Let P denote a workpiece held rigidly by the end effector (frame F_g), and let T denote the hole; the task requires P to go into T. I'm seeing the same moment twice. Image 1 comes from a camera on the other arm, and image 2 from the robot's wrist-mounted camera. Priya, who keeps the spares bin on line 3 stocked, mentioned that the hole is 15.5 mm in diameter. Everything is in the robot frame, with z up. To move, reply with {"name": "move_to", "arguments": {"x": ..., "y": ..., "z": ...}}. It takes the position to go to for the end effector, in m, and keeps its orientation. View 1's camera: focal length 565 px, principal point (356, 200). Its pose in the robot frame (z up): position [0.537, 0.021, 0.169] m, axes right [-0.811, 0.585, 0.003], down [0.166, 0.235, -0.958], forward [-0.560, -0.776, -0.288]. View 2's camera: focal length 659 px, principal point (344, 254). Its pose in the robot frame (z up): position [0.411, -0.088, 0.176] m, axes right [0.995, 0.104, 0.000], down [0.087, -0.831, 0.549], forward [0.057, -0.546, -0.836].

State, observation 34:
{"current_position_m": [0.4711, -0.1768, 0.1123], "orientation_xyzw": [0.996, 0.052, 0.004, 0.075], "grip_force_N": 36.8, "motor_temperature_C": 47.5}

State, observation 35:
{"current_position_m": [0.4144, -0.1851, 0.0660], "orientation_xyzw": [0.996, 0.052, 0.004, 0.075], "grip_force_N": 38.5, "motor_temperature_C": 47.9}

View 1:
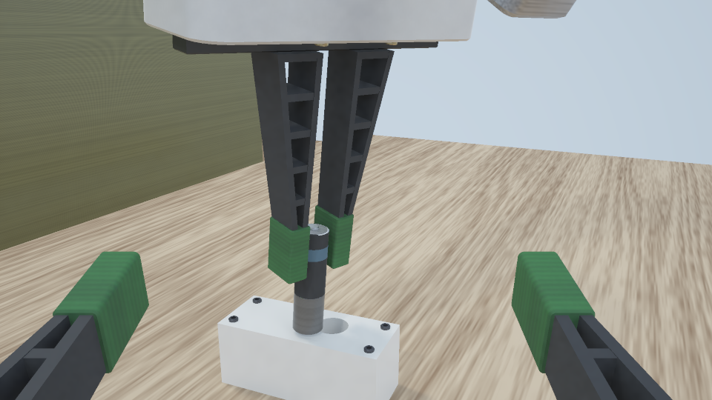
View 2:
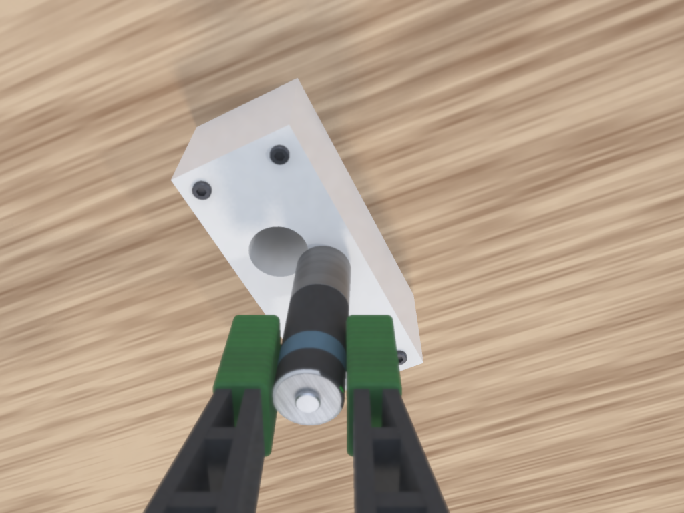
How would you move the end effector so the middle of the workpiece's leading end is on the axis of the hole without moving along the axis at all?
{"name": "move_to", "arguments": {"x": 0.4023, "y": -0.1823, "z": 0.0660}}
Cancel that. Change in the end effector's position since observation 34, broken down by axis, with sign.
[-0.0567, -0.0083, -0.0463]
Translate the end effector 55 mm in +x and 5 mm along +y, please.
{"name": "move_to", "arguments": {"x": 0.4694, "y": -0.1801, "z": 0.0660}}
